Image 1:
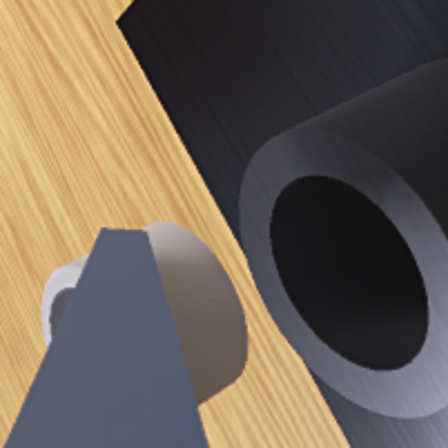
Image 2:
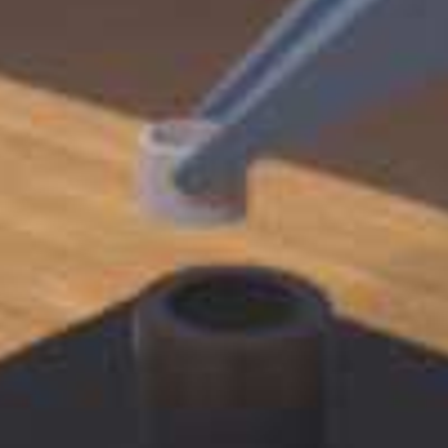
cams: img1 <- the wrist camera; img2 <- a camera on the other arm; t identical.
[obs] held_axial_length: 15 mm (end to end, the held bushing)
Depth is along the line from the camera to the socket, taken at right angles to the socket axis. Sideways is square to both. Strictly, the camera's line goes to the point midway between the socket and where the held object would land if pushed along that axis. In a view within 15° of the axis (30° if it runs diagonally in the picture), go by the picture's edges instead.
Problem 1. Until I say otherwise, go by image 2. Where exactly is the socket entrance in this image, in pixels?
x=234, y=303
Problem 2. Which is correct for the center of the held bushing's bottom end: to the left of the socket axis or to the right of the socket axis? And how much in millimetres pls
Left, 8 mm
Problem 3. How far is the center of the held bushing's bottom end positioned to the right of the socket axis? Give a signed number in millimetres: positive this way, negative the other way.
-8
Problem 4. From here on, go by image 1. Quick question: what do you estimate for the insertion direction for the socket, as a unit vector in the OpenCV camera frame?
[0.76, -0.24, 0.61]
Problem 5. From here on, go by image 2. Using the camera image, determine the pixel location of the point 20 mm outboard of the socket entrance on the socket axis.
x=235, y=209
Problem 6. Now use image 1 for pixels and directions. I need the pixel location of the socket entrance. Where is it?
x=343, y=272
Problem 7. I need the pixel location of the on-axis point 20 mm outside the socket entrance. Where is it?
x=232, y=343
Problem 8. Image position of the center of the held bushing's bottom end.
x=186, y=304
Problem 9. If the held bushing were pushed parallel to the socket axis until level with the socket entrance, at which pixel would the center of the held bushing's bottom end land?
x=296, y=240
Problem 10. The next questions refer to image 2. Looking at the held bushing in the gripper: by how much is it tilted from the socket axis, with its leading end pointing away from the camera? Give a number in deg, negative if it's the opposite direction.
-2
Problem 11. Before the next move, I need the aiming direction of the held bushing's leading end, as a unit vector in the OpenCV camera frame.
[-0.03, 0.92, 0.39]
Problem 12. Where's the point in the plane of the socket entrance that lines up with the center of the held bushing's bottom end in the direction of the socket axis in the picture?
x=191, y=302
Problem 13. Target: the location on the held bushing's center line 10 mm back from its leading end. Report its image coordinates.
x=193, y=160
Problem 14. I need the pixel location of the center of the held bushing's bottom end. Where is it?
x=192, y=209
